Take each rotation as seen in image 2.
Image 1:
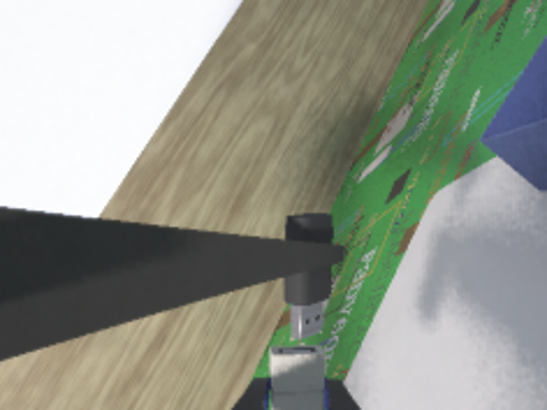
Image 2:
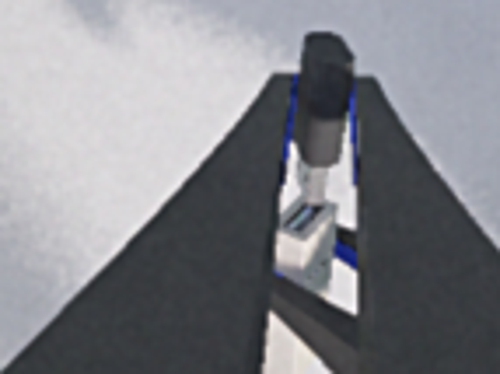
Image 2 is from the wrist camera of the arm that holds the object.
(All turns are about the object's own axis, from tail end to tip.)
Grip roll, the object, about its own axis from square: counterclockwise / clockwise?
Counterclockwise
